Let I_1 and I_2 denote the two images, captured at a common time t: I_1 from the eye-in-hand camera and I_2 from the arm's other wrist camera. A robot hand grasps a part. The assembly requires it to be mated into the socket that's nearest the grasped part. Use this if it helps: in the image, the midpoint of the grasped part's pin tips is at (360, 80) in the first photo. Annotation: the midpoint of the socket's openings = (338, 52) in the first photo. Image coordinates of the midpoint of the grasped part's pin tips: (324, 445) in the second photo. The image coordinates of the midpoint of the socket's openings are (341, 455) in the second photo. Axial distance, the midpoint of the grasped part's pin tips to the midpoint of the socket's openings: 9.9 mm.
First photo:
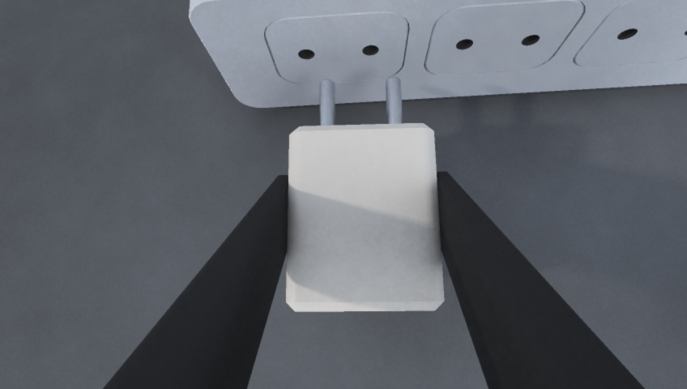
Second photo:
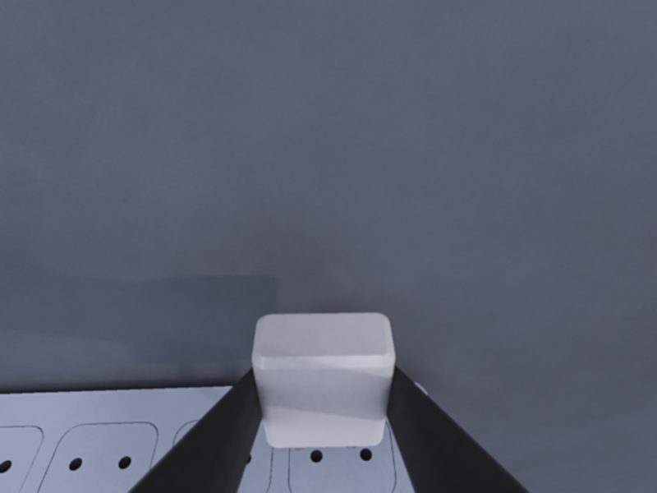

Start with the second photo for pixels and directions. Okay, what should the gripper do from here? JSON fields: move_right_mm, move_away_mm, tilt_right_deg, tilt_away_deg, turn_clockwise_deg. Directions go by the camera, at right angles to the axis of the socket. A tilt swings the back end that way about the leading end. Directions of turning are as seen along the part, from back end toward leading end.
{"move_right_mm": 5.9, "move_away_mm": -0.2, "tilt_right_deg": -2, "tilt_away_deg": -4, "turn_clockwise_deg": 0}
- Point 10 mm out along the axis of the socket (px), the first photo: (339, 82)
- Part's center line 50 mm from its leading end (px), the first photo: (363, 255)
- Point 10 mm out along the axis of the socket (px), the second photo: (340, 444)
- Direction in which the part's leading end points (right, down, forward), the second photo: [0.00, 0.77, 0.64]
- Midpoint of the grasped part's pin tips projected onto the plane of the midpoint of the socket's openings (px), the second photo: (325, 455)
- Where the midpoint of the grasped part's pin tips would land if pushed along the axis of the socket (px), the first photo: (358, 51)
